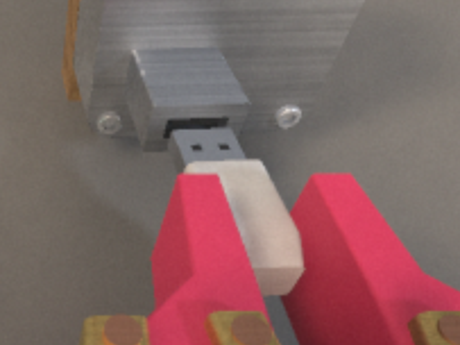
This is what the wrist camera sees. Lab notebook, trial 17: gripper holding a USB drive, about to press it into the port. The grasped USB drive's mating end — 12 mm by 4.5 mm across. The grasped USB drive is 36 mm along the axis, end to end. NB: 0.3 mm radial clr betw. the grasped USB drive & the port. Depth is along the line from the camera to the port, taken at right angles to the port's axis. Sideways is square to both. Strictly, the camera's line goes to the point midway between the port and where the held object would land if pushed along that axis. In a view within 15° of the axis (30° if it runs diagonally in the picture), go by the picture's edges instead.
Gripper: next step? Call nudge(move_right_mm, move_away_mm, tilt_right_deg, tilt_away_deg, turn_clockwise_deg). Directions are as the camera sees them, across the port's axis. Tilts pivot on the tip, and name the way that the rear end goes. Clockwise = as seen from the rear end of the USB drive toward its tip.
nudge(0.1, 0.0, 0, 0, 0)

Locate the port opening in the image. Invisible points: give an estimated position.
(195, 128)

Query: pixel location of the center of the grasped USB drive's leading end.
(198, 137)

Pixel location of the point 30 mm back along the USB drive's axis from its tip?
(250, 254)

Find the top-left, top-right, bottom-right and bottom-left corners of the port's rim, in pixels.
(167, 119), (229, 117), (222, 136), (162, 139)

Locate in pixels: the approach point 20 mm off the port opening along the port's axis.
(227, 199)

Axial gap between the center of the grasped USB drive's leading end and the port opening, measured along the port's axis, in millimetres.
2.7 mm

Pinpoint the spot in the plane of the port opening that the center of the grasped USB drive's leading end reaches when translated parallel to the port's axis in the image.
(194, 128)
